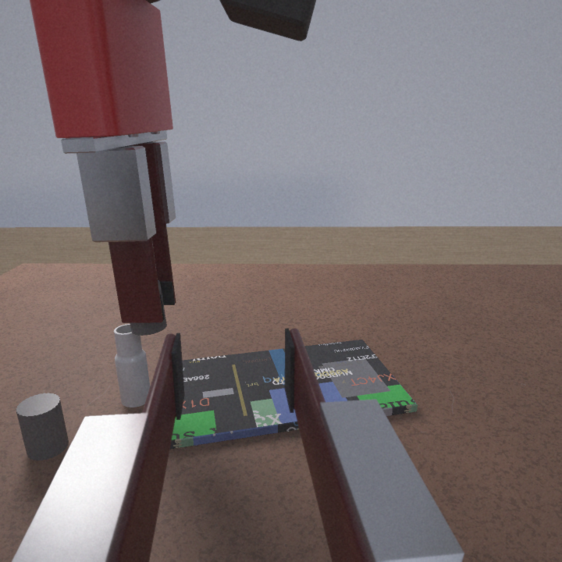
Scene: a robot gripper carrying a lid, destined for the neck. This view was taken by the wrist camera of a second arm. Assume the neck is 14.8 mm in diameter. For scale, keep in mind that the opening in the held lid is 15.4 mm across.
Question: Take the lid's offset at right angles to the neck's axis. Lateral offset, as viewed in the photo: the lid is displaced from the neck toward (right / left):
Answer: Right

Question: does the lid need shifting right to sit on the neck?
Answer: no

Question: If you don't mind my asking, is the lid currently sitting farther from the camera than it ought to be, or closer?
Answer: closer

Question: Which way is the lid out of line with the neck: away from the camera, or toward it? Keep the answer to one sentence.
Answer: It is out of line toward the camera.
